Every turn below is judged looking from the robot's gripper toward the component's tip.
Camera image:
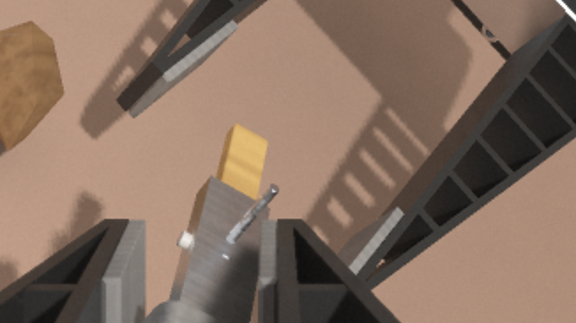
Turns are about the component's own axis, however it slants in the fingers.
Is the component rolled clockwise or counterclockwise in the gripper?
clockwise
